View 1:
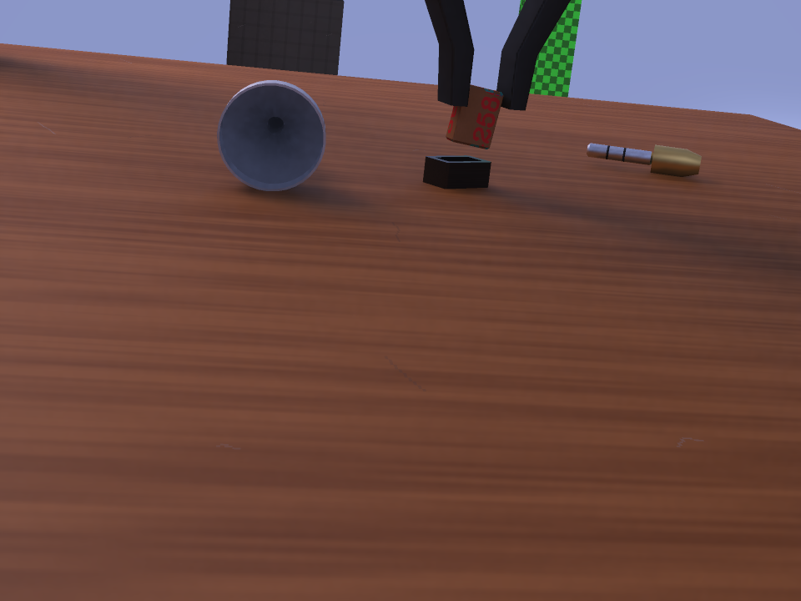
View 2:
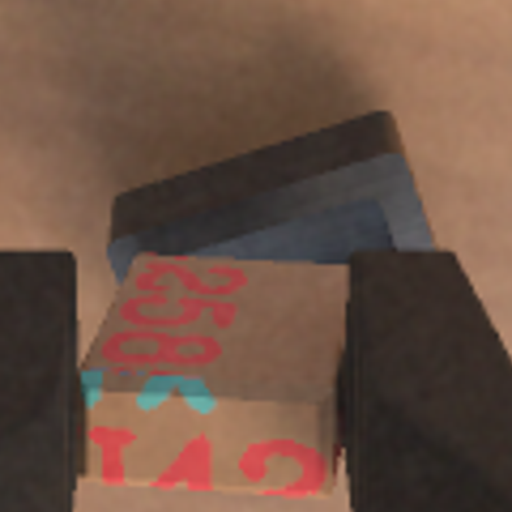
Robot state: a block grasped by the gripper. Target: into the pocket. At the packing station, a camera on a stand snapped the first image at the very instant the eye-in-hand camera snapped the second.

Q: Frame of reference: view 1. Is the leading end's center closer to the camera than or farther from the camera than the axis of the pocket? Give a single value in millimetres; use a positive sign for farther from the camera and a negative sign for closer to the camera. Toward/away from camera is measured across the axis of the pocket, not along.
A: 0.4

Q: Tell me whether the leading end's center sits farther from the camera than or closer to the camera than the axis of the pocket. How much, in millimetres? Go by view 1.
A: Farther, 0.4 mm

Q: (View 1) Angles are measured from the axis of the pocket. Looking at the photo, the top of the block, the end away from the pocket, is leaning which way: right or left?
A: right

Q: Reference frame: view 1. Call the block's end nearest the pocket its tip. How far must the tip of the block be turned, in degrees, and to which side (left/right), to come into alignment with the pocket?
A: 8 degrees, right

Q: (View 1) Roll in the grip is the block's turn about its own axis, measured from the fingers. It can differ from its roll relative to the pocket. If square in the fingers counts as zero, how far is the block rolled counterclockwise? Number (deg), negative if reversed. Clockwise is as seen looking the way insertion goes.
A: 0

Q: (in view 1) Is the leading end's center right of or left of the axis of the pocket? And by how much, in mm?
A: Right, 2.5 mm

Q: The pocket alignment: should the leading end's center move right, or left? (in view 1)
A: Left

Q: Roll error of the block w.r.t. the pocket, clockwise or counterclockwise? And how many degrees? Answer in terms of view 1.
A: Clockwise, 19°

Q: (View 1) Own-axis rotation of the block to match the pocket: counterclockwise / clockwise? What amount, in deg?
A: Counterclockwise, 19°

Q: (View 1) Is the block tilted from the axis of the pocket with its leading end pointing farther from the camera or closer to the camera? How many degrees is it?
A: Closer, 3°
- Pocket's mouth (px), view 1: x=458, y=159
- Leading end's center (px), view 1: x=467, y=144
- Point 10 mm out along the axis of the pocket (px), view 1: x=461, y=132
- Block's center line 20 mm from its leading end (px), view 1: x=480, y=92
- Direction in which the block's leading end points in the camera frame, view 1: [-0.25, 0.94, 0.22]
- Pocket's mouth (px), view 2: x=281, y=283
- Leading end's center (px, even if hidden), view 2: x=249, y=306
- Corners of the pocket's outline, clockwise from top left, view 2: x=149, y=265, x=377, y=193, x=413, y=301, x=189, y=371
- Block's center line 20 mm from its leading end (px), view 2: x=206, y=428
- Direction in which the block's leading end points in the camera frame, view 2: [0.15, -0.36, 0.92]
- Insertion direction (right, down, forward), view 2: [0.00, -0.37, 0.93]
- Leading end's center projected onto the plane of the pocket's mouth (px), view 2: x=247, y=275
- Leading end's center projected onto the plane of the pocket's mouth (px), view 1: x=465, y=159

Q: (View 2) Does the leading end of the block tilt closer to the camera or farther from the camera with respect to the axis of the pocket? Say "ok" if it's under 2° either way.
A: ok

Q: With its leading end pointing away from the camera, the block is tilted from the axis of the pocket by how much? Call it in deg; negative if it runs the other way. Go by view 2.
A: 1

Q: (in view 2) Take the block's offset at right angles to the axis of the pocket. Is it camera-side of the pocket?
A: Yes.

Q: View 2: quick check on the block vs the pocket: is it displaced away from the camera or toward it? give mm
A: toward the camera, 0.8 mm
